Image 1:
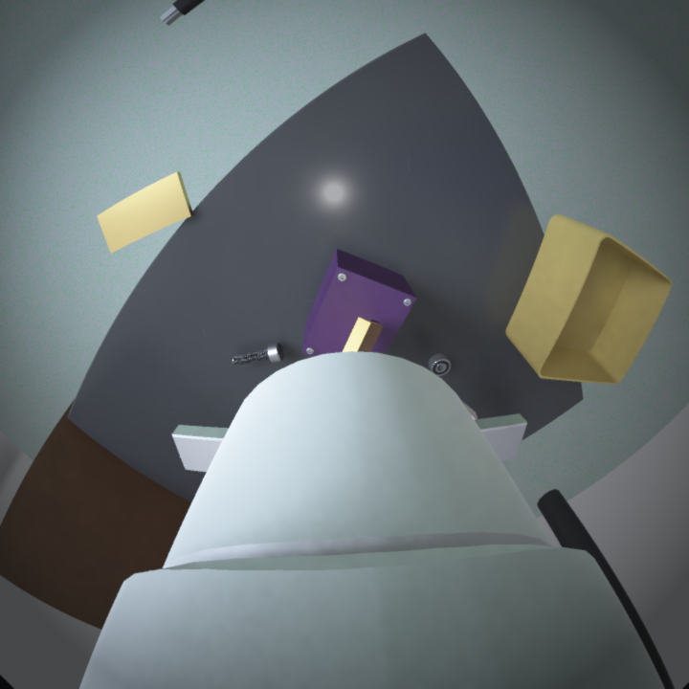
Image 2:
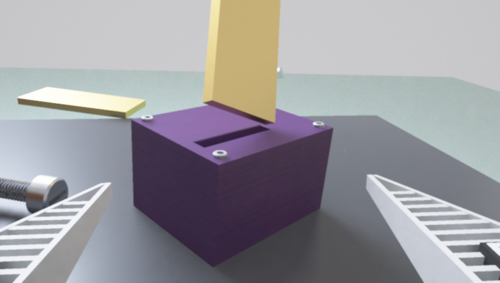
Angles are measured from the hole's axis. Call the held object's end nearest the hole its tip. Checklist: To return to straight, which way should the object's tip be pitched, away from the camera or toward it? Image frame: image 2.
The tip should be pitched 34° away from the camera.
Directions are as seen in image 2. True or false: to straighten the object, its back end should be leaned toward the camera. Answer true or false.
true
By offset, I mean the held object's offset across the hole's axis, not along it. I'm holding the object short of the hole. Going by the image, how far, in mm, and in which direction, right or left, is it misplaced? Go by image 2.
2.1 mm, right
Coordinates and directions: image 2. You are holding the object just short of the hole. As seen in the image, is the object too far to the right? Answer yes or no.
Yes
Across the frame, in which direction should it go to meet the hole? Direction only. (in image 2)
left
